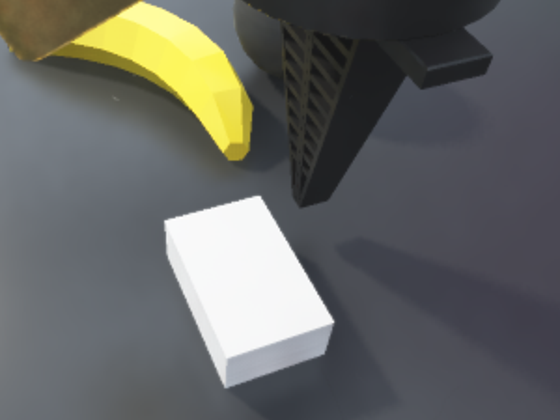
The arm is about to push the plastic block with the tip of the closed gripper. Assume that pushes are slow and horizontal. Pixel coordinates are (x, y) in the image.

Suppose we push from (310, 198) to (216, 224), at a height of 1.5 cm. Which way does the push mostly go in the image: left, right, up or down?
left

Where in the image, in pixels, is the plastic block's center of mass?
(243, 286)

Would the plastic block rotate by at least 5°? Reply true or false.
true
